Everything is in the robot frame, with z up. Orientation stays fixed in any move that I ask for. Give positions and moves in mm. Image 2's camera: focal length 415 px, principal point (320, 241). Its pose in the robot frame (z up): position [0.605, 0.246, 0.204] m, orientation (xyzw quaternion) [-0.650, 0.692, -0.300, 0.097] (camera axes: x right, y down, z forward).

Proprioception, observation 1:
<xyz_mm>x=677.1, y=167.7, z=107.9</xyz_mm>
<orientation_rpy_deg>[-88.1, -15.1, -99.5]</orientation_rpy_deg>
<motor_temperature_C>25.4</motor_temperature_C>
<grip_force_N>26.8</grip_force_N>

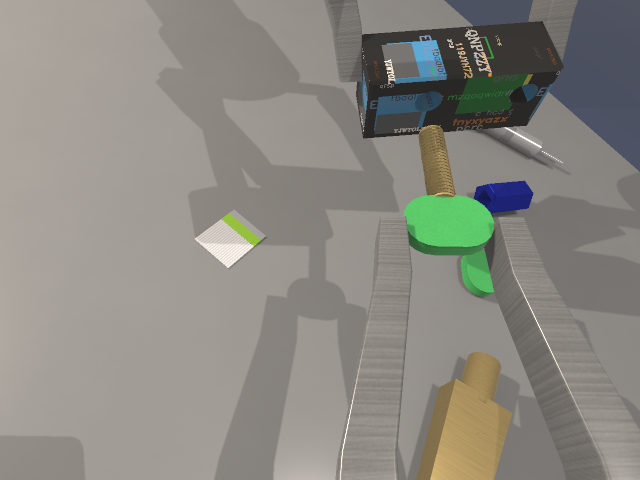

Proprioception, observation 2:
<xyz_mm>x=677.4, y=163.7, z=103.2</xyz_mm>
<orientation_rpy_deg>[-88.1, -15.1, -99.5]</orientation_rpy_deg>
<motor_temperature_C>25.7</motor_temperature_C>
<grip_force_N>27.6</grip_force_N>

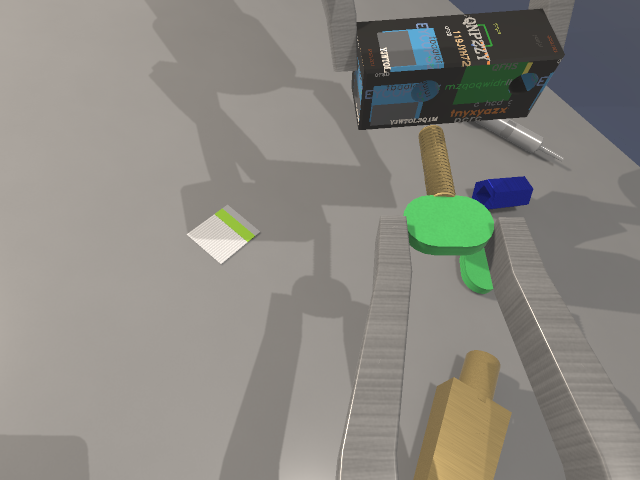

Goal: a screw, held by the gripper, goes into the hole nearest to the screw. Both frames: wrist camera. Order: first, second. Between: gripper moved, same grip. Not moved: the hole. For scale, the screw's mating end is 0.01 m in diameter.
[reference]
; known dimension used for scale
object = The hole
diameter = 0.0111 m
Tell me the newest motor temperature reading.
25.7 C
